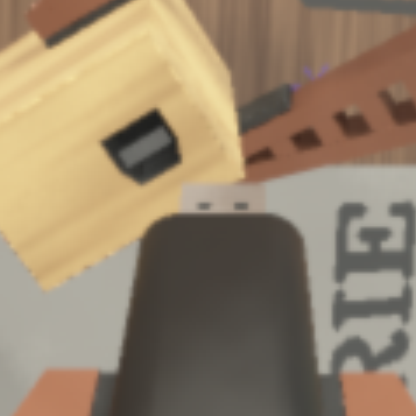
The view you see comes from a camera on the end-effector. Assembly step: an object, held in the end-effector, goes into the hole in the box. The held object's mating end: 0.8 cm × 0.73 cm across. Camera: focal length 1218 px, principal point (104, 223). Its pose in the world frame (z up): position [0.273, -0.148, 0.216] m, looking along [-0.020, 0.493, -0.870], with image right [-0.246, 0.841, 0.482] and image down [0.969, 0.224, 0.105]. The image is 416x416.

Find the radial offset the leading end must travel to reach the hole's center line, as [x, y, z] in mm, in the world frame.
[5.0, -5.5, -5.3]

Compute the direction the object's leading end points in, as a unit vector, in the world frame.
[-0.45, 0.44, -0.78]

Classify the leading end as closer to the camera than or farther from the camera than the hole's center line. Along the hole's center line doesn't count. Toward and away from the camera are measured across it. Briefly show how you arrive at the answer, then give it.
Leading end at (223, 217), hole at (144, 149)
Gap along the axis ≈ 28.4 mm
Pushed straight in, it lands at (215, 123)
Its miss has a component of 25.0 px closer to the camera
Scale that way ≈ 7.82 px/mm
Offset = 25.0 / 7.82 = 3.2 mm
Final answer: Closer

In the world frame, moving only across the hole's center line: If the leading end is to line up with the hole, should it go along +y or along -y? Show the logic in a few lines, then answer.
Move right ≈ -8.5 mm, along [-0.26, 0.81, 0.53]
Move farther from the camera ≈ 3.2 mm, along [0.87, 0.43, -0.23]
y: -8.5 × 0.81 + 3.2 × 0.43 = -5.5 mm
Final answer: -y

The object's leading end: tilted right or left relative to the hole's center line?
Right

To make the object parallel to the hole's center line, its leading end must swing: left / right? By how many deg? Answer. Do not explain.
3° left

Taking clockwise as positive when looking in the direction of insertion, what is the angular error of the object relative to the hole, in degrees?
31°

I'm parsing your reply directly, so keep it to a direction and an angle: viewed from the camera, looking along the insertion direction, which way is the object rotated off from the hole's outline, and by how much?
clockwise 31°

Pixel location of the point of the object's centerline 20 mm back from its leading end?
(220, 315)

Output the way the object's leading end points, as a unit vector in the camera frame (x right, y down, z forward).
[0.10, -0.42, 0.90]
